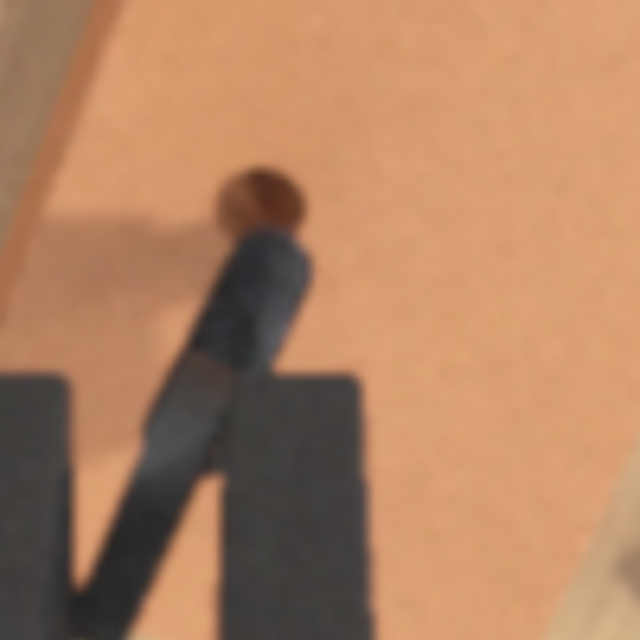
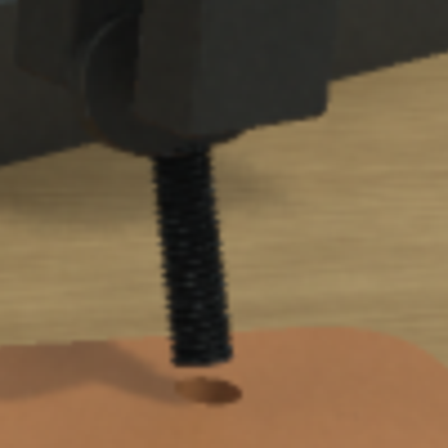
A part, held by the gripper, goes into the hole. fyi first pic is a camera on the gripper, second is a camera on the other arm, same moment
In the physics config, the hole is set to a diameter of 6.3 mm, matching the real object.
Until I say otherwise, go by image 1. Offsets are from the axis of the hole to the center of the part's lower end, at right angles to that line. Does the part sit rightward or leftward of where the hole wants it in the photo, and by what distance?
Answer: Rightward, 0.9 mm
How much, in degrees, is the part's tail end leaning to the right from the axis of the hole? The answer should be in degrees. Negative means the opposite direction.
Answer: -15.1
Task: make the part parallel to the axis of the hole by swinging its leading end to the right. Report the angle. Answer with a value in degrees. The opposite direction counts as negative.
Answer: -15.1
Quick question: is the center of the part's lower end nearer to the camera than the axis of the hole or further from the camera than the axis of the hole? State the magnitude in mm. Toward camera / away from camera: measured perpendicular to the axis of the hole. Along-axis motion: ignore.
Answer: 2.0 mm further
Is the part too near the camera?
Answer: No
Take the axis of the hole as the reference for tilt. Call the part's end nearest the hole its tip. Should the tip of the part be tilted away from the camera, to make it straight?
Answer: Yes
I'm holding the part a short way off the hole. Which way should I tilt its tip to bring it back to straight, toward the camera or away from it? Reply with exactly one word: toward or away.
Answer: away
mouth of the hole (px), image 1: (260, 209)
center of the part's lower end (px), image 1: (273, 263)
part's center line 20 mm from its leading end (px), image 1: (183, 447)
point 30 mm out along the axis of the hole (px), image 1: (256, 480)
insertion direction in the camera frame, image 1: [0.00, -0.34, 0.94]
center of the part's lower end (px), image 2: (202, 361)
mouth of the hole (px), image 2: (208, 390)
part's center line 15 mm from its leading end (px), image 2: (185, 196)
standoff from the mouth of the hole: 3.6 mm
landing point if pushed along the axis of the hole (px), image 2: (199, 398)
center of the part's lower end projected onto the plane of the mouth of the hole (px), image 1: (273, 235)
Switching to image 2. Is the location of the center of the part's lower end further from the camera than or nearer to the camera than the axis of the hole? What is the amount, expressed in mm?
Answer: 2.0 mm nearer
